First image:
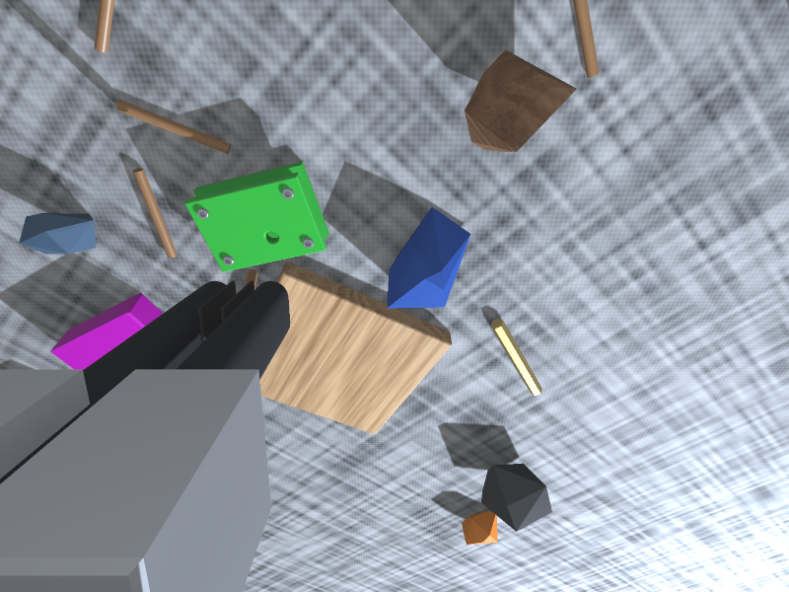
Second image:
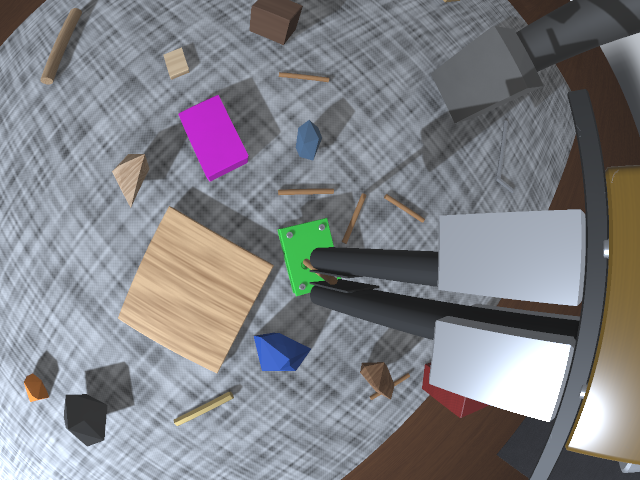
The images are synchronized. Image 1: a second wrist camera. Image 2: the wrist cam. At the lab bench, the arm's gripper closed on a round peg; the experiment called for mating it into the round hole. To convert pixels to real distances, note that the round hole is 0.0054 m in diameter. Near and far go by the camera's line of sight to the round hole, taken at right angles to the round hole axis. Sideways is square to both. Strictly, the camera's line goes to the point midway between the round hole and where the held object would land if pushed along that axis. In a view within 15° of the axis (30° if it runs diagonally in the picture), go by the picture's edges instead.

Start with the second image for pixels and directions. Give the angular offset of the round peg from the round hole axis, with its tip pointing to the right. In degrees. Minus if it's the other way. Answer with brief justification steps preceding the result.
Tip at (306, 261)
30 mm back along its center line: (325, 275)
If it were straight, that would be at (318, 266)
The difference has a component of 6.7 px to the right
At about 1.95 px/mm, that's 6.7 / 1.95 = 3.4 mm
Its rear end leans asin(3.4 / 30) = 7° that way, so its tip points to the left
Final answer: -7
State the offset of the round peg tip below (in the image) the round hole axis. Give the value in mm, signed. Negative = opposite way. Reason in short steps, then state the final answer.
Tip at (306, 261), round hole at (305, 264)
Gap along the axis ≈ 20.8 mm
Pushed straight in, it lands at (299, 259)
Its miss has a component of 5.5 px toward the top of the picture
Scale that way ≈ 1.49 px/mm
Offset = 5.5 / 1.49 = 3.7 mm
Final answer: -3.7
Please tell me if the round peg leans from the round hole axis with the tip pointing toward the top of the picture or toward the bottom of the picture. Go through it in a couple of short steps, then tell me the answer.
Tip at (306, 261)
30 mm back along its center line: (325, 275)
If it were straight, that would be at (318, 266)
The difference has a component of 8.9 px toward the bottom of the picture
At about 2.0 px/mm, that's 8.9 / 2.0 = 4.4 mm
Its rear end leans asin(4.4 / 30) = 8° that way, so its tip points toward the top of the picture
Final answer: up
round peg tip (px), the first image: (252, 274)
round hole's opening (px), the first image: (271, 237)
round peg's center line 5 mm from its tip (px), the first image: (250, 280)
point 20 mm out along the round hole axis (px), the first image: (260, 264)
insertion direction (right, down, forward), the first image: [0.00, -0.61, 0.79]
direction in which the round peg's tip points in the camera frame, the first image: [-0.15, -0.51, 0.85]
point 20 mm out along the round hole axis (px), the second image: (312, 267)
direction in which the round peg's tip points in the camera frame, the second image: [-0.36, -0.15, 0.92]
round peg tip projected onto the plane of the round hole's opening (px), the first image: (264, 245)
